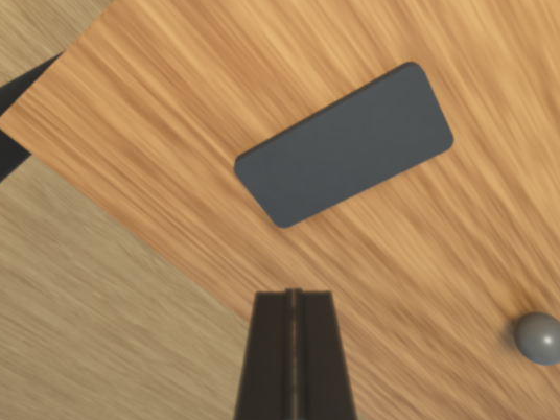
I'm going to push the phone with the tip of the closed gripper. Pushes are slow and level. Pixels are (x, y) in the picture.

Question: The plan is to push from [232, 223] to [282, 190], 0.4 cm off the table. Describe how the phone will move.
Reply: It slides along with almost no turn.
